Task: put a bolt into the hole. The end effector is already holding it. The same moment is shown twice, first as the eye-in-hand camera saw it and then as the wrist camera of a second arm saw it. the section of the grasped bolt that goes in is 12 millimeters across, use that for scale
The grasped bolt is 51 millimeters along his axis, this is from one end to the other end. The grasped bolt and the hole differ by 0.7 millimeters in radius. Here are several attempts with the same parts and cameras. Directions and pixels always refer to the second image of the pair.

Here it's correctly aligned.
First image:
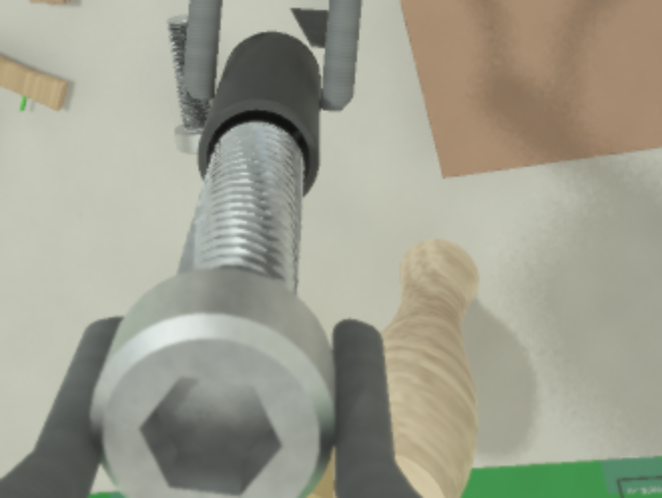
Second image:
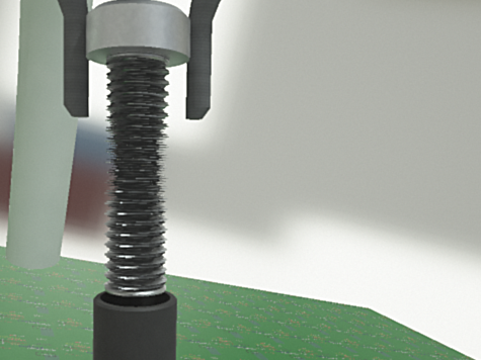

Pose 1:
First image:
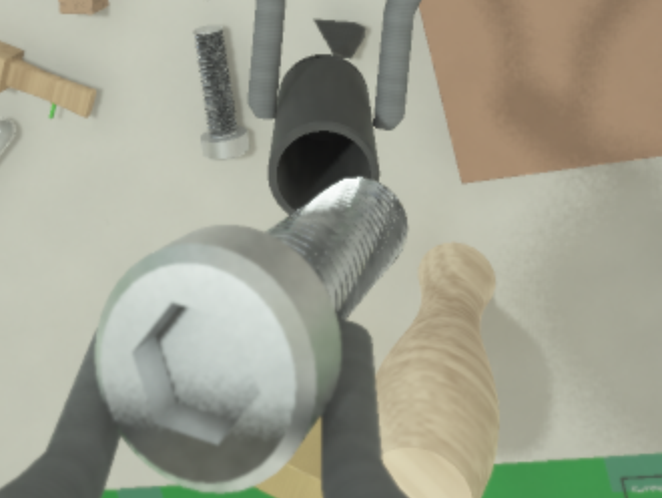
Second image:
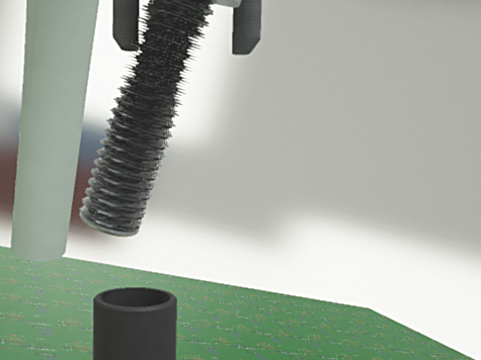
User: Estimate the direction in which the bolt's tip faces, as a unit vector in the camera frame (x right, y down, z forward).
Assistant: [-0.32, 0.90, 0.28]
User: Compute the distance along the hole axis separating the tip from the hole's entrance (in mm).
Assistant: 13.9 mm

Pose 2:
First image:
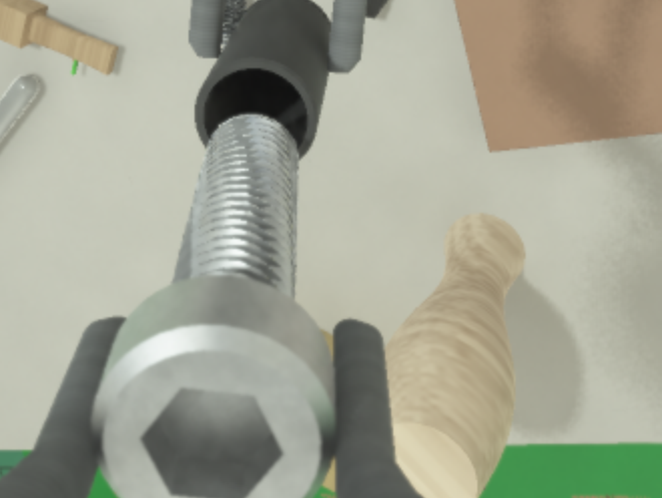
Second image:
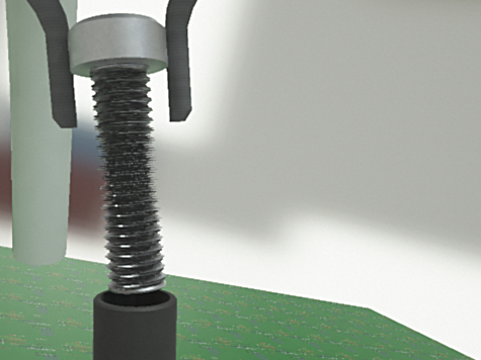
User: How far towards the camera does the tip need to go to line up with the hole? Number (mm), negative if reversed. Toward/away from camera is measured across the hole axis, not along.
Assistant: 4.7
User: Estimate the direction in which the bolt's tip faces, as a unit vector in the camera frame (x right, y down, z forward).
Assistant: [0.08, 0.99, 0.08]
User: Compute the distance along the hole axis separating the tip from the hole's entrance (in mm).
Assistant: 0.6 mm
